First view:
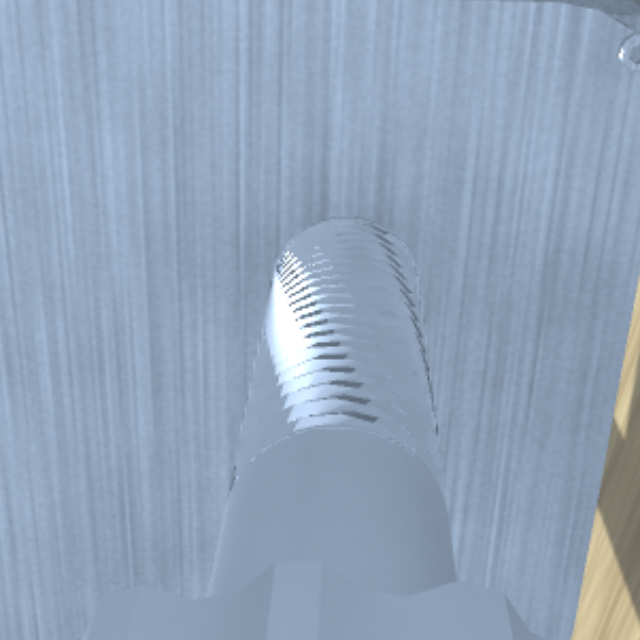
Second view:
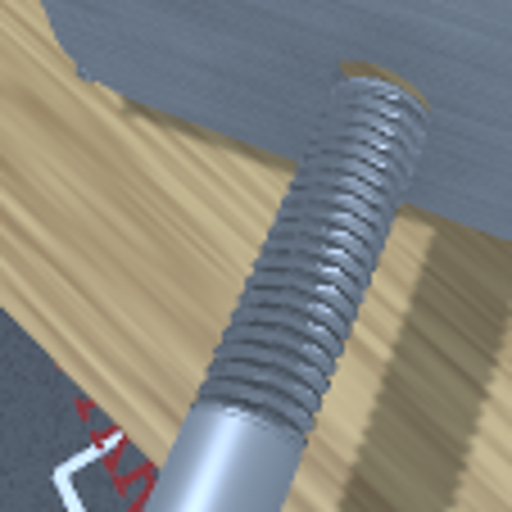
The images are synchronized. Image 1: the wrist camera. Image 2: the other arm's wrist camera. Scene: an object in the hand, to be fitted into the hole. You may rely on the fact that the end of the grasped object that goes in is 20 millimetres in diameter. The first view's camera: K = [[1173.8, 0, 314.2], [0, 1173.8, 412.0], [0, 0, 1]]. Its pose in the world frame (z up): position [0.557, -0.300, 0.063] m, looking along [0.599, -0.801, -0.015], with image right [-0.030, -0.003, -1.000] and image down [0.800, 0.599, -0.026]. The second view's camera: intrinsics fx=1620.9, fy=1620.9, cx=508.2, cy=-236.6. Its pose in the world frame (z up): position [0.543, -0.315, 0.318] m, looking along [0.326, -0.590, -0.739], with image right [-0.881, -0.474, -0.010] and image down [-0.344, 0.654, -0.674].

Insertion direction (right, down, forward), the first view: [0.00, -0.51, 0.86]
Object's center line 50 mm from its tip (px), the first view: (339, 455)
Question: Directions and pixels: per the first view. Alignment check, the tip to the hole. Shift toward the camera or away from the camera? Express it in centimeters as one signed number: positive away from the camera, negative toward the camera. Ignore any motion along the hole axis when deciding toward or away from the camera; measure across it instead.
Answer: 0.13
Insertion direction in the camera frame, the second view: [0.38, -0.69, 0.62]
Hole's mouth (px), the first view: (345, 286)
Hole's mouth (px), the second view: (380, 94)
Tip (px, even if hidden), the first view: (345, 284)
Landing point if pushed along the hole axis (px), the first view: (345, 277)
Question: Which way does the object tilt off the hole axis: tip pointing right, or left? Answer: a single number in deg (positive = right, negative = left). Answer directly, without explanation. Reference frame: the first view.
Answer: 2
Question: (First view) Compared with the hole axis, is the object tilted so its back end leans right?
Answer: No
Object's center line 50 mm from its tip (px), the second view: (276, 360)
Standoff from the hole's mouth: 0.22 cm
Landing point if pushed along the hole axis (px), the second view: (387, 96)
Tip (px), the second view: (382, 106)
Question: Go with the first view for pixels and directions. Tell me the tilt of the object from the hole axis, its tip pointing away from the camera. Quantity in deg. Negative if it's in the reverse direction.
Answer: 5
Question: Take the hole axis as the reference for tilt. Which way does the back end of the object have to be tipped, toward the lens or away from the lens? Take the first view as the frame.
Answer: Away from the lens
